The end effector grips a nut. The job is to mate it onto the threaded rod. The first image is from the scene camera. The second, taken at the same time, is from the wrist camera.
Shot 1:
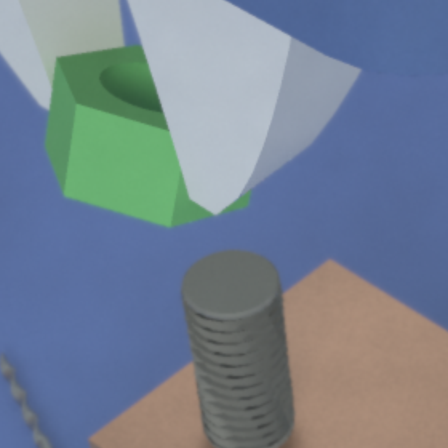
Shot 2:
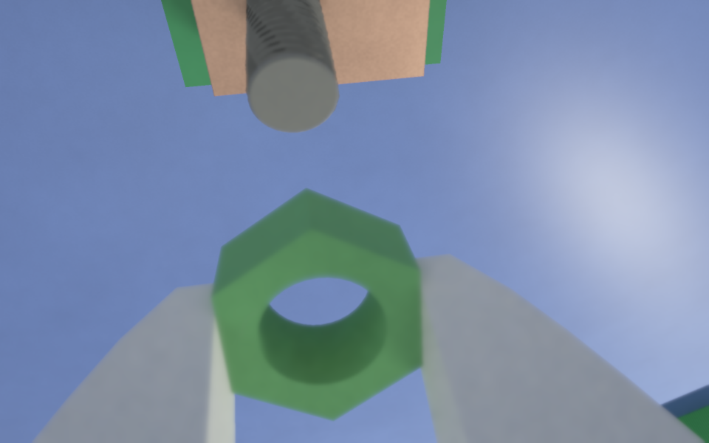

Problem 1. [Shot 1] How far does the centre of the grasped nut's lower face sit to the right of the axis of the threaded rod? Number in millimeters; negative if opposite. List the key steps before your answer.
Leading end at (146, 178), threaded rod at (230, 281)
Gap along the axis ≈ 29.1 mm
Pushed straight on, it lands at (171, 325)
Its miss has a component of 65.2 px to the left
Scale that way ≈ 6.56 px/mm
Offset = 65.2 / 6.56 = 9.9 mm
Answer: -9.9
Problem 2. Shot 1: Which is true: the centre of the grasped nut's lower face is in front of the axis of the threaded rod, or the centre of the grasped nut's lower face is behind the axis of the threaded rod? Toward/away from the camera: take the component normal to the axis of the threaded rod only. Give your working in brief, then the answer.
Shot 1: leading end at (146, 178), threaded rod at (230, 281)
Shot 2: leading end at (316, 279), threaded rod at (293, 97)
Let g be the gap along the axis, d the offset away from shot 1's camera, and s the offset to the right in shot 1
s ≈ -9.9 mm
In shot 1 it looks 15.6 mm out along the axis: 0.73 g + 0.68 d + 0.02 s = 15.6
In shot 2 it looks 26.7 mm out along the axis: 0.55 g - 0.51 d - 0.67 s = 26.7
Solving: g = 29.1 mm, d = -8.0 mm
Answer: in front
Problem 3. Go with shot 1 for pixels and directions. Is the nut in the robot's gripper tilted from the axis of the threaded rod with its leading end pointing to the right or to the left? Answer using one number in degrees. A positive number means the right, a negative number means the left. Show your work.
Leading end at (146, 178)
10 mm back along its center line: (156, 112)
If it were straight, that would be at (136, 121)
The difference has a component of 21.6 px to the right
At about 7.45 px/mm, that's 21.6 / 7.45 = 2.9 mm
Its back end leans asin(2.9 / 10) = 17° that way, so its leading end points to the left
Answer: -17
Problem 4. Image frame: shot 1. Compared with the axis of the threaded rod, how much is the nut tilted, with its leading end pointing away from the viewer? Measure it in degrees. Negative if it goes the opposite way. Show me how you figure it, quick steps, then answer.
If it were straight, the nut would be seen about 51° from end-on
It's seen about 65° from end-on
Its back end leans 65 - 51 = 14° away from the viewer, so its leading end points toward the viewer
Answer: -14
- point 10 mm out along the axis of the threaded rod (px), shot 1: (224, 233)
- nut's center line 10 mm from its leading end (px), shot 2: (321, 317)
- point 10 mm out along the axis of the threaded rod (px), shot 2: (297, 133)
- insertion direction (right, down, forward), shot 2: [-0.14, -0.71, 0.69]
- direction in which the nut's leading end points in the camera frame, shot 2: [-0.12, -0.41, 0.90]
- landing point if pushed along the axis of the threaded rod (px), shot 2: (302, 155)
